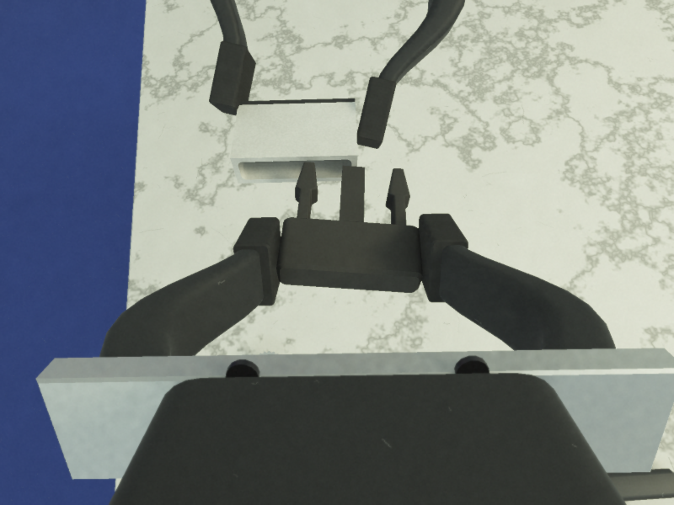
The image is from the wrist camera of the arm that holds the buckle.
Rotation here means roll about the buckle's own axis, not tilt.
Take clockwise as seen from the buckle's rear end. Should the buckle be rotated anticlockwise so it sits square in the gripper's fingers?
yes
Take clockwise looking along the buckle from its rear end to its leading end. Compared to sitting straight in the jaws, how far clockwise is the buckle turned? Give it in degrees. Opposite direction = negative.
4.4
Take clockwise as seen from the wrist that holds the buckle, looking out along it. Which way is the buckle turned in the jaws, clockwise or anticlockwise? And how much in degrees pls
clockwise, 4.4°
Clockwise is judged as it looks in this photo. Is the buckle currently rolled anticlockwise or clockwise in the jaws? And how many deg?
clockwise, 4.4°
